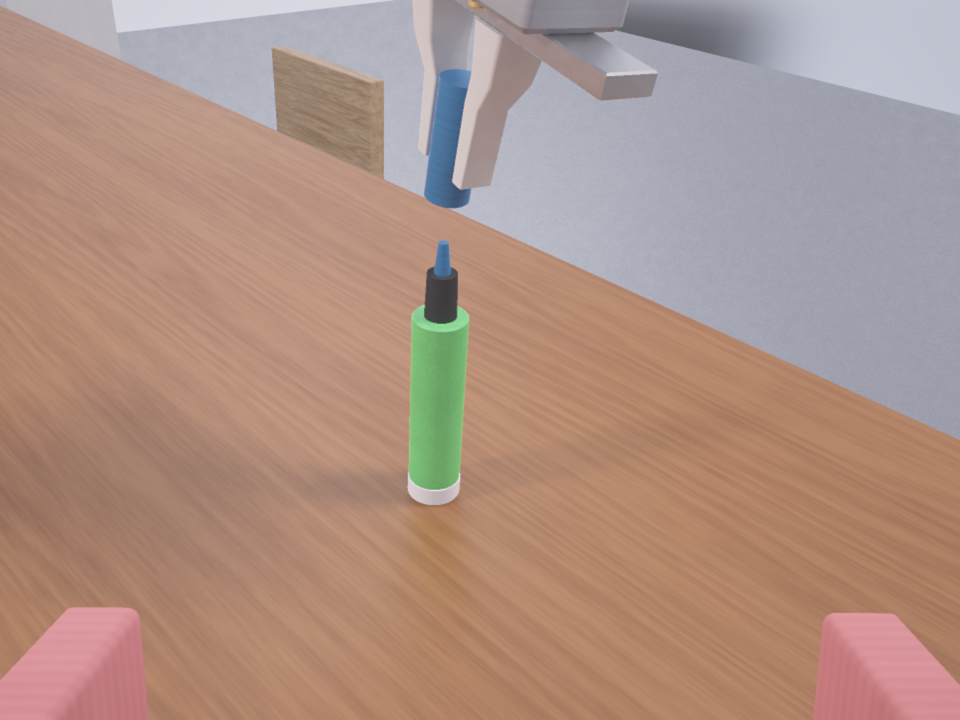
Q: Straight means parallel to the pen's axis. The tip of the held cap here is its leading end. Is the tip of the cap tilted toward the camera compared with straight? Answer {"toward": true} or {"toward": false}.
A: {"toward": false}
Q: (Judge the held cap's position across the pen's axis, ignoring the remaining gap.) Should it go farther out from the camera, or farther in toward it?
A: Farther in toward the camera, 11 mm.
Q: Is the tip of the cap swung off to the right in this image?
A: No.
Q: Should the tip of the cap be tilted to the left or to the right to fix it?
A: The tip should be tilted to the right.
